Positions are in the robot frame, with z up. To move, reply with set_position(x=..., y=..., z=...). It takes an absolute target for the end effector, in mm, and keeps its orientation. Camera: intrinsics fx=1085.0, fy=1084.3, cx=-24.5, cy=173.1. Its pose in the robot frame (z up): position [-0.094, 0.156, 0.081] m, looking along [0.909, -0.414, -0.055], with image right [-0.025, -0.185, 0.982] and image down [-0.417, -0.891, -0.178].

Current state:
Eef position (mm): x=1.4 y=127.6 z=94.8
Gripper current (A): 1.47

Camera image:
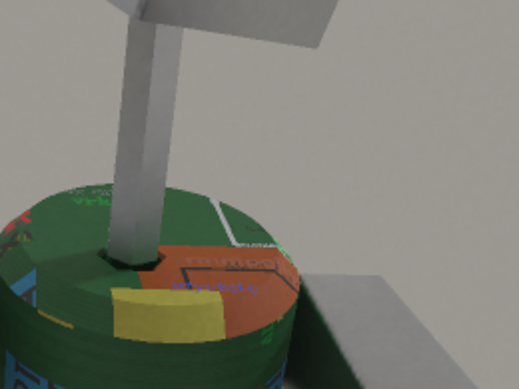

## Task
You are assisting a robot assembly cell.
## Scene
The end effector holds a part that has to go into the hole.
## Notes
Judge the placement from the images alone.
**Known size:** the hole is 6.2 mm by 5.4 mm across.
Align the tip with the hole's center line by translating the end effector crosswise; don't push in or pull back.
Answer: set_position(x=1.4, y=127.6, z=94.8)
